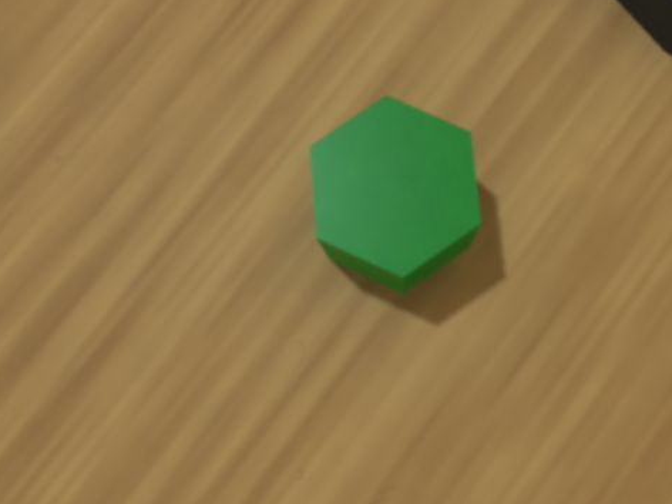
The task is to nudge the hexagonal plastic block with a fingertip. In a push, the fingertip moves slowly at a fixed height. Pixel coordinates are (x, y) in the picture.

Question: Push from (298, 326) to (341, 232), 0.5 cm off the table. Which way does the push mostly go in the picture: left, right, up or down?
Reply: up

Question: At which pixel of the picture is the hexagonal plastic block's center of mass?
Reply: (395, 199)

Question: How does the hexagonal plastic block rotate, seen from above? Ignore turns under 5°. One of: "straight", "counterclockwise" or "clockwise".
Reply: clockwise
